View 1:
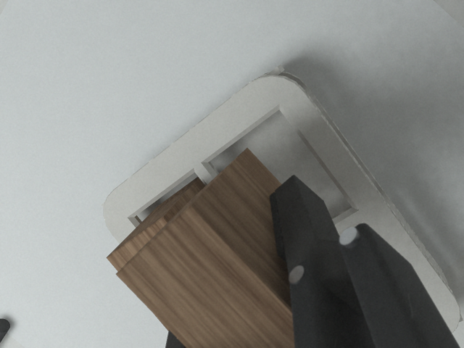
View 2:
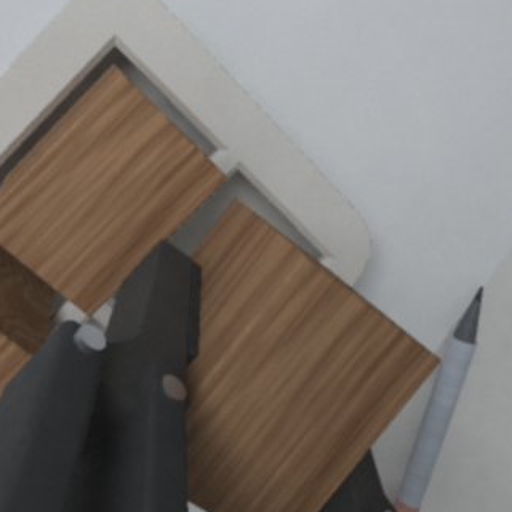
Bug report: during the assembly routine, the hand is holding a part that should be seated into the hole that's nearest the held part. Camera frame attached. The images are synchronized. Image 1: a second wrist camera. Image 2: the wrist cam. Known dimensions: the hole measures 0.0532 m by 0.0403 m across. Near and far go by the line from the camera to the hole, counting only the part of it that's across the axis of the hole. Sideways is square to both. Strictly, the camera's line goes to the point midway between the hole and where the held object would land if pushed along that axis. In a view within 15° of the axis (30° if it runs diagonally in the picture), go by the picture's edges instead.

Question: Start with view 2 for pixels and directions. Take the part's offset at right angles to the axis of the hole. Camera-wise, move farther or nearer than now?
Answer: Farther
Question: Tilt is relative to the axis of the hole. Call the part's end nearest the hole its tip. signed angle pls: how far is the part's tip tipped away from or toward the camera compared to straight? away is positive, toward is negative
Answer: +4°
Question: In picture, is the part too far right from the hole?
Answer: No
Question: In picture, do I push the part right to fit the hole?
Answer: Yes
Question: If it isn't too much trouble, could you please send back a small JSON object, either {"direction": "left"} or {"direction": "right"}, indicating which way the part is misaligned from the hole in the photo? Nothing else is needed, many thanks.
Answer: {"direction": "left"}
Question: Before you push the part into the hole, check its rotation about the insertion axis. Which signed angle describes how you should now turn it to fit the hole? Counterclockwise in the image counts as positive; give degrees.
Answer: -7°
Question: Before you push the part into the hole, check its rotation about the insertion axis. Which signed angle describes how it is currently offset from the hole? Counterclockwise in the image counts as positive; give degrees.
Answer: +7°
